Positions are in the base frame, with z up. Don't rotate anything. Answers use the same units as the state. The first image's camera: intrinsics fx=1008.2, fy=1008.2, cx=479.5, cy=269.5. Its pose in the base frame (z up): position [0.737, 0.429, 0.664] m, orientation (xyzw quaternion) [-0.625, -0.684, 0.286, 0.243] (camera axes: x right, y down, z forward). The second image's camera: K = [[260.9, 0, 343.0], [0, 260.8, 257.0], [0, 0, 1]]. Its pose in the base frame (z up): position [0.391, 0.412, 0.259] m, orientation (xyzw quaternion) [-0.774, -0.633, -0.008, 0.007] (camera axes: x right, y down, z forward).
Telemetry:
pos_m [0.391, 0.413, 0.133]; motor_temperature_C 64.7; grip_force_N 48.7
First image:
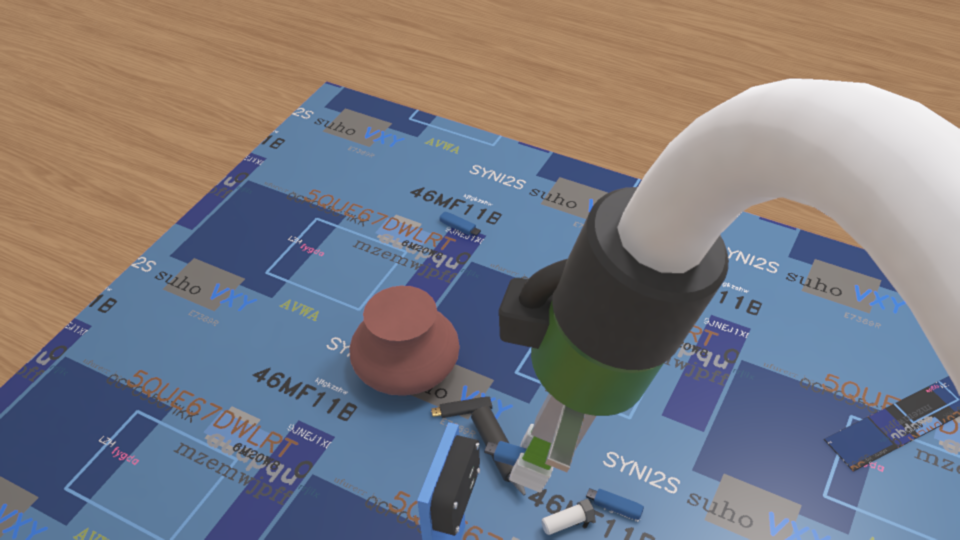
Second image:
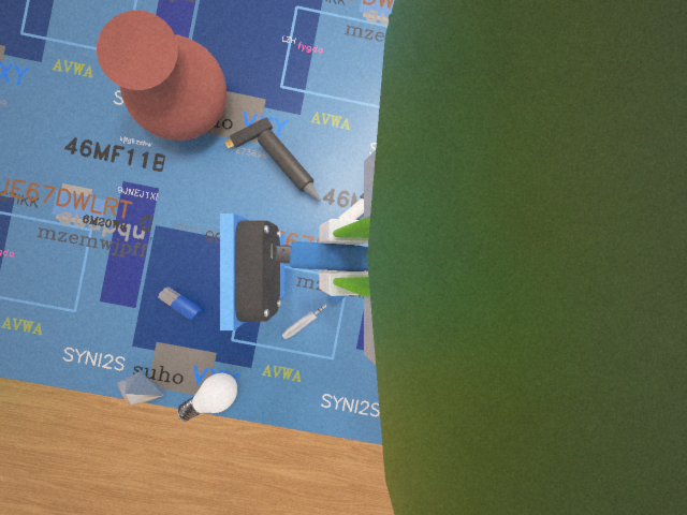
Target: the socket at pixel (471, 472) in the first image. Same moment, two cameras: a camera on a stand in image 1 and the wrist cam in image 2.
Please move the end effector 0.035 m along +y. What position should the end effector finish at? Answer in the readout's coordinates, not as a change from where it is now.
[0.391, 0.448, 0.133]

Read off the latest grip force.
48.7 N
